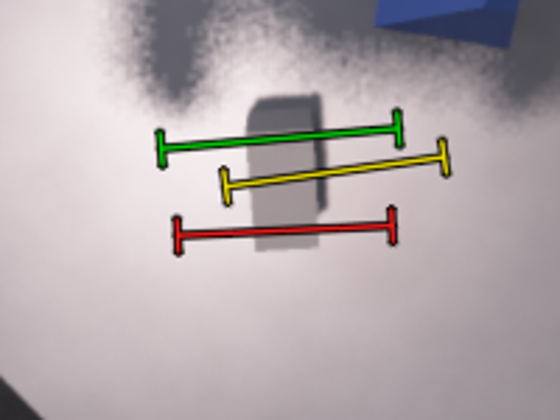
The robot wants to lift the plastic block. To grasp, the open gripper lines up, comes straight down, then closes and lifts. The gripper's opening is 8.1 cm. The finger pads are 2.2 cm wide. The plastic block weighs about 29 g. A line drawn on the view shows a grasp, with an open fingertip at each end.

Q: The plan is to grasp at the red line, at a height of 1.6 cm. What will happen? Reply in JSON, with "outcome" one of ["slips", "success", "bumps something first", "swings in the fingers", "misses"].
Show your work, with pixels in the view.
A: Open fingertips: (177, 235) and (392, 225)
Way in: clear.
The fingers overlap it by 1.5 cm from their tips.
Width at the pads: 2.2 cm
Once gripped, the pads press on it head-on.
Weight: about 29 g
Center of mass: (283, 178), 1.8 cm horizontally from the middle of where it's gripped
The pads can hold that.
Answer: {"outcome": "success"}
